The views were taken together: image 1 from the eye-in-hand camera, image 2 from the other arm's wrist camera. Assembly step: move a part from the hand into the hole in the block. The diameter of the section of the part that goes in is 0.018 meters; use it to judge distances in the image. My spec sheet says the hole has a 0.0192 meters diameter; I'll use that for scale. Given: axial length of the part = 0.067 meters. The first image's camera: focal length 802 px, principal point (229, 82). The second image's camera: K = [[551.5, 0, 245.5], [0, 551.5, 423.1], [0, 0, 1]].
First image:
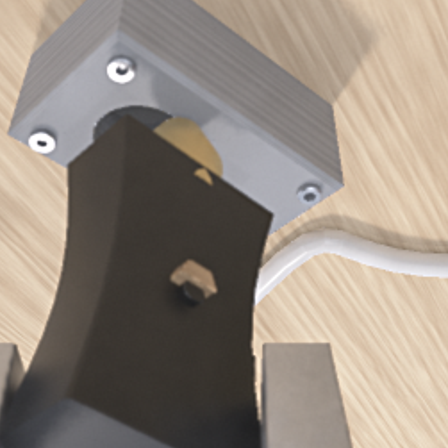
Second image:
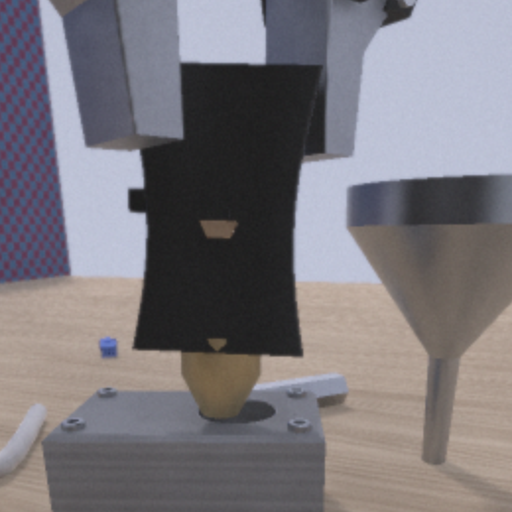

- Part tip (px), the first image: (180, 133)
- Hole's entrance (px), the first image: (139, 141)
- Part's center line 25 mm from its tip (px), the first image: (167, 230)
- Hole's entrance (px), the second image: (237, 410)
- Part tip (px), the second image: (220, 412)
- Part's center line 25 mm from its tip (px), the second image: (222, 302)
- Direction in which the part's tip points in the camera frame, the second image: [-0.03, 0.94, 0.33]
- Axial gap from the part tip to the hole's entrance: 2.5 mm
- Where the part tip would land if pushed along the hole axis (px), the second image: (220, 422)
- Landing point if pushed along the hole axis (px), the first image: (180, 124)
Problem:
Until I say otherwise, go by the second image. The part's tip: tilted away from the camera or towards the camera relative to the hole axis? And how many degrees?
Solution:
0°
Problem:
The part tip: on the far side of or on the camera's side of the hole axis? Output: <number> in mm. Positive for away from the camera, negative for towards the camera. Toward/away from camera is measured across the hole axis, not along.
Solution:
-8.9
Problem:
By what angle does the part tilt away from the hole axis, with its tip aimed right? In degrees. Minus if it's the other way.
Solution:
-3
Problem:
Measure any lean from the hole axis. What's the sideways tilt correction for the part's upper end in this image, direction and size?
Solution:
Left, 3°
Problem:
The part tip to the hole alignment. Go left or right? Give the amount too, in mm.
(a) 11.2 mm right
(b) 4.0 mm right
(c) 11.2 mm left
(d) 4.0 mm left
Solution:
b
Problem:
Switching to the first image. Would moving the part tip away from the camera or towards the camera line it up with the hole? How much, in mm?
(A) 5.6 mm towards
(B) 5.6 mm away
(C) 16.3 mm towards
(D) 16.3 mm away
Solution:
B
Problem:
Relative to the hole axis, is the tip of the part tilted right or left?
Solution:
Right
